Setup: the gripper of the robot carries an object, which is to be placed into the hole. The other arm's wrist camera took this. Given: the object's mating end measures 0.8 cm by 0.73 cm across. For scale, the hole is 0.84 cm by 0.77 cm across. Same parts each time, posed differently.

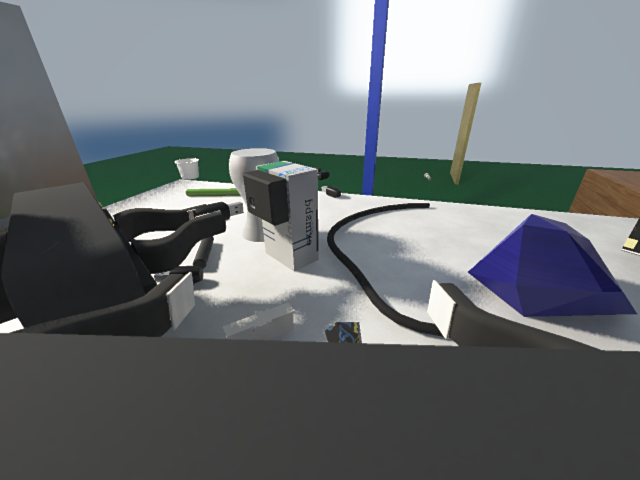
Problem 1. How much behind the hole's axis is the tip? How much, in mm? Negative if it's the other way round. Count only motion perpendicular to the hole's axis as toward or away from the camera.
-2
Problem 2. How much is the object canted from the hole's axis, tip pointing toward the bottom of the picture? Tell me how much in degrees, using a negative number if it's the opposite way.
2
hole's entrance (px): [251, 202]
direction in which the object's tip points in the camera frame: [0.73, -0.29, 0.62]

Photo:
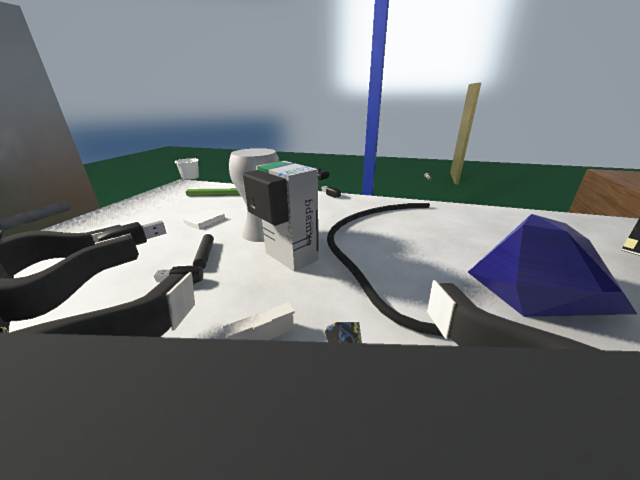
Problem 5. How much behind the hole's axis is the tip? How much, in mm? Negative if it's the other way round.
0
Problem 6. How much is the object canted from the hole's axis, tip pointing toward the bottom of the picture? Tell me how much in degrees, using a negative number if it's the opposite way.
0
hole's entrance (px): [251, 202]
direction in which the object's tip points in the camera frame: [0.73, -0.32, 0.60]
